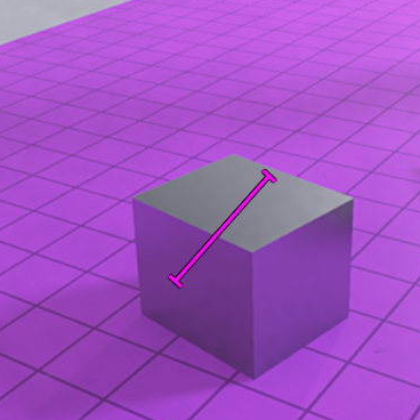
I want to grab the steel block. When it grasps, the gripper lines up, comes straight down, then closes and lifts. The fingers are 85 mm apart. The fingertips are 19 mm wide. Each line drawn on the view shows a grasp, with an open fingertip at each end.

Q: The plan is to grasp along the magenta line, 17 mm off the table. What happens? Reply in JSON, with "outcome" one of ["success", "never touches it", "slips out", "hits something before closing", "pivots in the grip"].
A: {"outcome": "hits something before closing"}
